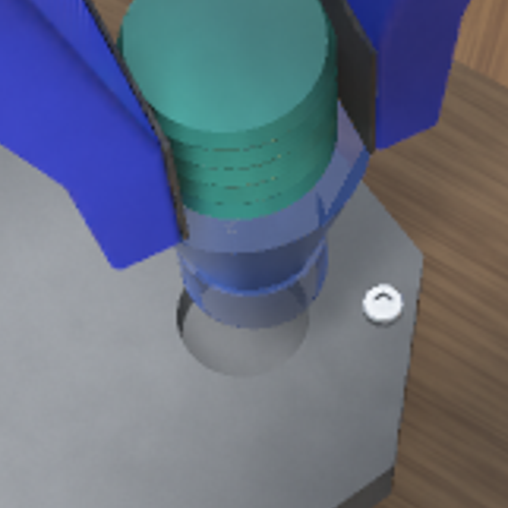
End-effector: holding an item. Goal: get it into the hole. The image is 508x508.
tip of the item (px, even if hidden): (254, 264)
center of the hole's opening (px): (243, 314)
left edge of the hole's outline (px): (177, 323)
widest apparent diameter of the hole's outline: 133 px
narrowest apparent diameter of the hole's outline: 122 px
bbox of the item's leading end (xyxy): [184, 200, 323, 328]
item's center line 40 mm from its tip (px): (231, 87)
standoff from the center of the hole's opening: 28.6 mm
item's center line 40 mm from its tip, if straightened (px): (231, 87)
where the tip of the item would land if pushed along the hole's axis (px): (266, 355)
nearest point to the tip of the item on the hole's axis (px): (228, 219)

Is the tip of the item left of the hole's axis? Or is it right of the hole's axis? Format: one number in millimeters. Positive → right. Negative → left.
+2.6

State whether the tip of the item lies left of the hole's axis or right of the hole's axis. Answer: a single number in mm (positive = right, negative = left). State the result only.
+2.6

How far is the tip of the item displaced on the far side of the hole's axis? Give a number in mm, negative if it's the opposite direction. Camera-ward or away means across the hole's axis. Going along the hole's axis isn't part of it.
-7.0

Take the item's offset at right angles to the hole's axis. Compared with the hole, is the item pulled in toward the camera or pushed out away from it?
Pulled in

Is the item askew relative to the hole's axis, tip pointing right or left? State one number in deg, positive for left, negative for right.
0
